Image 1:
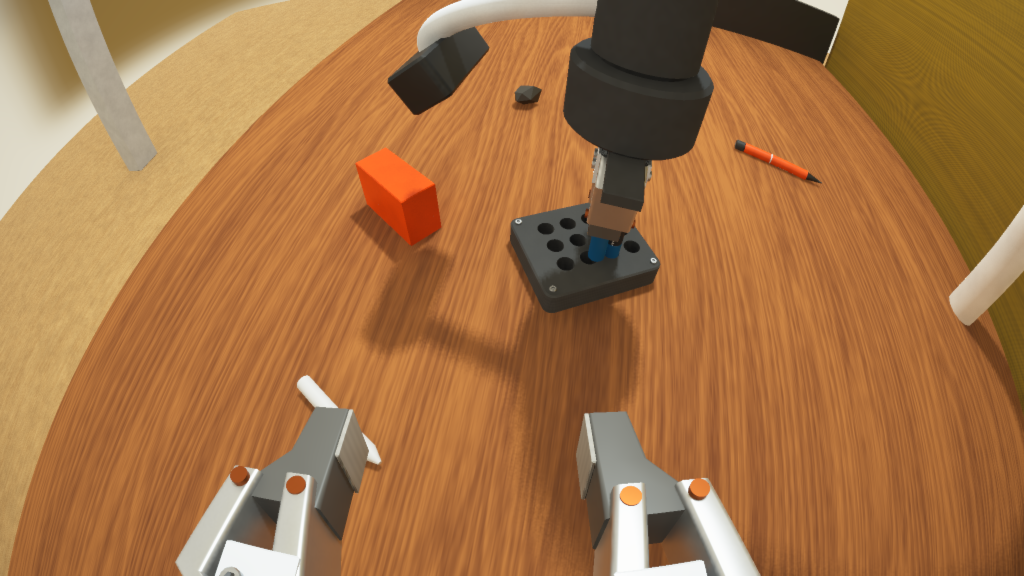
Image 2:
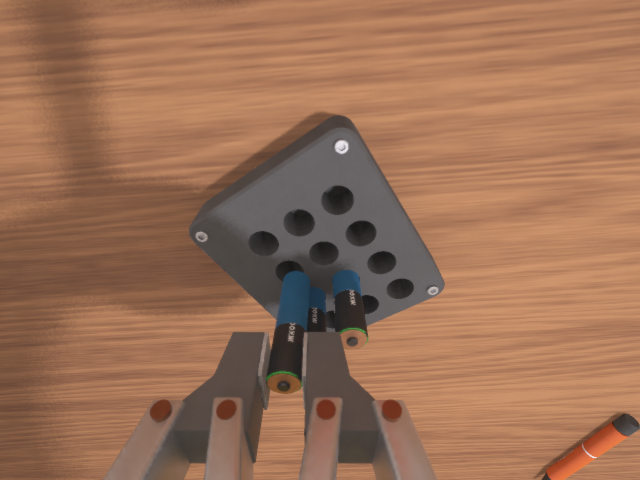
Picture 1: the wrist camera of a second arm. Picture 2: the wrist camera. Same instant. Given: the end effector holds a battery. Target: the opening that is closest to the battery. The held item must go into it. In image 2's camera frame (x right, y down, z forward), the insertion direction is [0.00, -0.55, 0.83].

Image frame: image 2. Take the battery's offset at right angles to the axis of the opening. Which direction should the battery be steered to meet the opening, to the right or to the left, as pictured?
It should be steered to the left.

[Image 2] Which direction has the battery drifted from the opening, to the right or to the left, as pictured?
It has drifted to the right.

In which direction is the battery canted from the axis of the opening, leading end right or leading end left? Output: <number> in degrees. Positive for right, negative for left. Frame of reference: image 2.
1.6

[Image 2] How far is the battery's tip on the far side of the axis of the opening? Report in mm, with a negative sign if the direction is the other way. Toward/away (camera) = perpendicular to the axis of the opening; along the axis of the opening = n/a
3.9

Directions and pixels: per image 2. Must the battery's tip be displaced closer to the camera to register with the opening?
yes

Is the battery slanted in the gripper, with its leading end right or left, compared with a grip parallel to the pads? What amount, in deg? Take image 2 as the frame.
right, 1.4 deg
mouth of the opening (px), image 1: [588, 257]
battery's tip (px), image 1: [595, 255]
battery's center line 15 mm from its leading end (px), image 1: [600, 239]
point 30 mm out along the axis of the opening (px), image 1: [596, 222]
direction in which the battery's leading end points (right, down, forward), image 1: [0.00, 0.56, 0.83]
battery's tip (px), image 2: [296, 280]
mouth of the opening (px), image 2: [289, 272]
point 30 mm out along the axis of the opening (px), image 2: [282, 333]
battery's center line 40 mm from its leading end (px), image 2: [285, 371]
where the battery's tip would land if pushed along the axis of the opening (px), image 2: [297, 280]
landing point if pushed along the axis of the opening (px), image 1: [595, 255]
